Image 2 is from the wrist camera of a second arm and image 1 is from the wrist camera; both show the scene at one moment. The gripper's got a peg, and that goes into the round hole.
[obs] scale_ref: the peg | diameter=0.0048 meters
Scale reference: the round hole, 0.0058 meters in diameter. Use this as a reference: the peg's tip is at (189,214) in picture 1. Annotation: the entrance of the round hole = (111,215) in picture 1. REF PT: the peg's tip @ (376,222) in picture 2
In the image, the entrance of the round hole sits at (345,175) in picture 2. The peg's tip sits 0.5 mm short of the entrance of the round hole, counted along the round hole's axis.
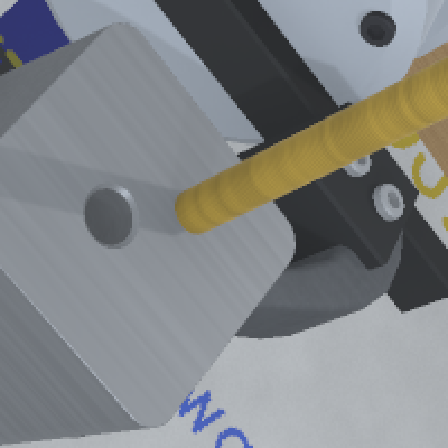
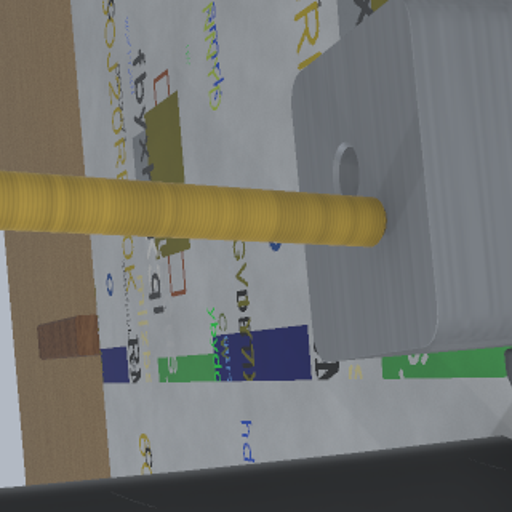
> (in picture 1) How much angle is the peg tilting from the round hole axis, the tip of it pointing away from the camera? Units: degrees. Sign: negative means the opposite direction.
-7

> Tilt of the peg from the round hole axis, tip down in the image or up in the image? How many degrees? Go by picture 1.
7° down

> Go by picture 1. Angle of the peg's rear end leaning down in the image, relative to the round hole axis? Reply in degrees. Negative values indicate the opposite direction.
-7

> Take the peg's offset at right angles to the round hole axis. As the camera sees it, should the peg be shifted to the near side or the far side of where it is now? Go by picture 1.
the near side

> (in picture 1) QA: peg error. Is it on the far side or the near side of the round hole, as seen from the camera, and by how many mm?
Far side, 9.2 mm
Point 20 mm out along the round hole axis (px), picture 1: (233,179)
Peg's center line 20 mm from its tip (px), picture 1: (322,148)
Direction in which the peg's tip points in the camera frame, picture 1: [-0.65, 0.28, 0.71]
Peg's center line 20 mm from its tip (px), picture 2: (190,211)
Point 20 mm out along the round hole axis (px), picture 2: (158,179)
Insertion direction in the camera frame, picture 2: [0.93, -0.09, 0.36]
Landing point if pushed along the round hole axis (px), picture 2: (380,222)
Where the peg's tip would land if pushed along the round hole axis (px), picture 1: (186,214)
